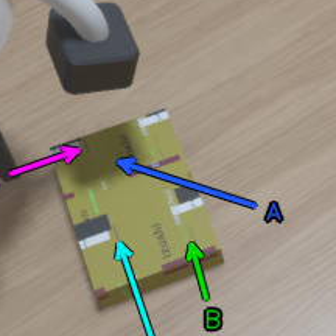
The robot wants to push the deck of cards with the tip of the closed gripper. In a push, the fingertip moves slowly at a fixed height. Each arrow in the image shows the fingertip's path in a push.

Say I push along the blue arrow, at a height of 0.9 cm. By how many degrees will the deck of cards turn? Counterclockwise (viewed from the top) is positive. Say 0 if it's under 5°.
31
